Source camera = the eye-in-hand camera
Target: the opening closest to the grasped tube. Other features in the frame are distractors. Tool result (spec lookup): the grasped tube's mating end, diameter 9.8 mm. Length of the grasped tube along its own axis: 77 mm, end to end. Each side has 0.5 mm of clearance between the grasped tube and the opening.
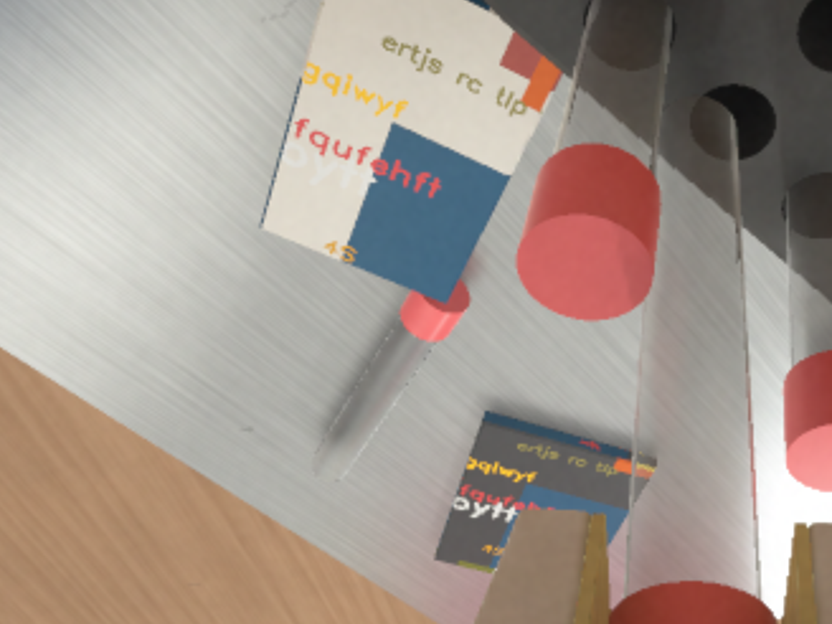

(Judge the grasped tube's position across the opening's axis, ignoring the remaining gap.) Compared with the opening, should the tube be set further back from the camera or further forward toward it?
Further back

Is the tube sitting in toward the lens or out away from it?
in

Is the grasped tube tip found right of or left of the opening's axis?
Left

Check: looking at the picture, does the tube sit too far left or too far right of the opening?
Too far left

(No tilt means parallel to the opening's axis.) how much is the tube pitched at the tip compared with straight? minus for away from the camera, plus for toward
-3°

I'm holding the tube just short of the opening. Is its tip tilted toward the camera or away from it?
Away from the camera.

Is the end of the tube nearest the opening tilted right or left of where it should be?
left

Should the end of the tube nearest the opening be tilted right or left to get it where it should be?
right
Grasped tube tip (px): (694, 130)
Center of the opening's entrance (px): (732, 123)
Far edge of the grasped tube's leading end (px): (693, 162)
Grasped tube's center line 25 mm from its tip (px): (694, 258)
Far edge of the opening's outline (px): (730, 160)
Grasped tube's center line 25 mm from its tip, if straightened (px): (684, 267)
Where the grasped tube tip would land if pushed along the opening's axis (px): (696, 104)
